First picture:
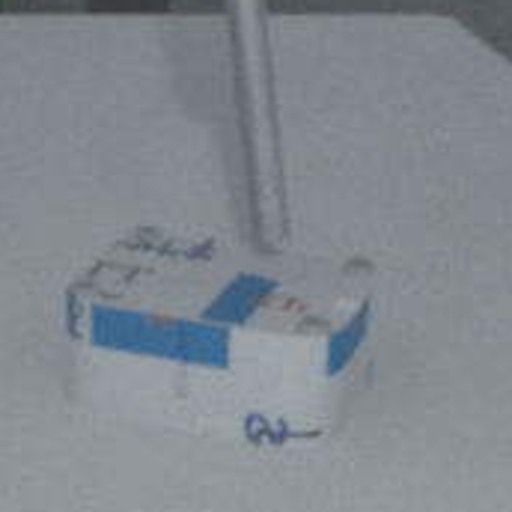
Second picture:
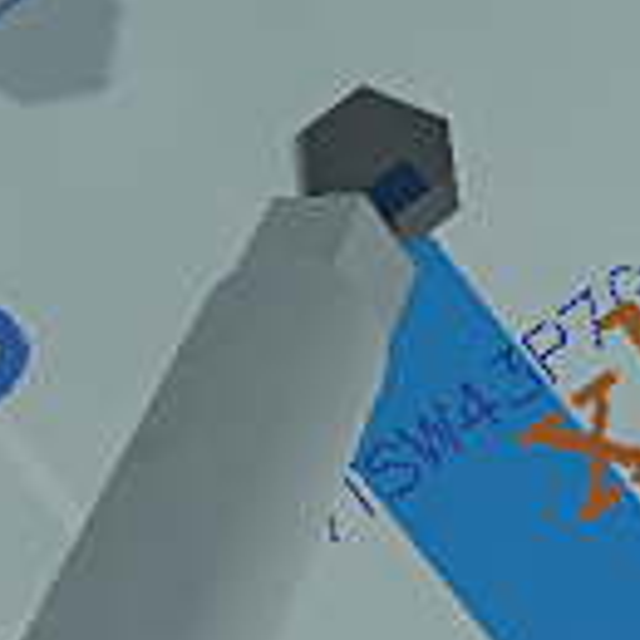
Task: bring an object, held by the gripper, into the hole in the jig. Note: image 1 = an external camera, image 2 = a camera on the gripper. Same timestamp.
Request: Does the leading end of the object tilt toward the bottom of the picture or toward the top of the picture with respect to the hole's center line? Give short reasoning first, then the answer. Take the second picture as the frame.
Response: Leading end at (327, 268)
30 mm back along its center line: (201, 542)
If it were straight, that would be at (299, 459)
The difference has a component of 86.7 px toward the bottom of the picture
At about 26.5 px/mm, that's 86.7 / 26.5 = 3.3 mm
Its back end leans asin(3.3 / 30) = 6° that way, so its leading end points toward the top of the picture
Final answer: Up
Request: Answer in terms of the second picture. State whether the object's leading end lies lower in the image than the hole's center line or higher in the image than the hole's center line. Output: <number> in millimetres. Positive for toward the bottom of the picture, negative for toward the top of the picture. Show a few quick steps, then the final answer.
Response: Leading end at (327, 268), hole at (374, 174)
Gap along the axis ≈ 8.6 mm
Pushed straight in, it lands at (333, 225)
Its miss has a component of 50.8 px toward the bottom of the picture
Scale that way ≈ 21.08 px/mm
Offset = 50.8 / 21.08 = 2.4 mm
Final answer: 2.4
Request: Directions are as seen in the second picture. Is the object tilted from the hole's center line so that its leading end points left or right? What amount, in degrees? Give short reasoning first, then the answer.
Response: Leading end at (327, 268)
30 mm back along its center line: (201, 542)
If it were straight, that would be at (299, 459)
The difference has a component of 98.7 px left
At about 27.54 px/mm, that's 98.7 / 27.54 = 3.6 mm
Its back end leans asin(3.6 / 30) = 7° that way, so its leading end points right
Final answer: Right, 7 degrees
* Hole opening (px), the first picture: (283, 276)
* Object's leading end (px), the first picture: (271, 238)
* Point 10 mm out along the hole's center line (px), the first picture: (286, 232)
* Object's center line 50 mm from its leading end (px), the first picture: (246, 11)
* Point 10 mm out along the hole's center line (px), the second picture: (369, 222)
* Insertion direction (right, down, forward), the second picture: [0.04, -0.20, 0.98]
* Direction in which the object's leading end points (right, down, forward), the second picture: [0.16, -0.30, 0.94]
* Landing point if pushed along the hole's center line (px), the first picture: (269, 275)
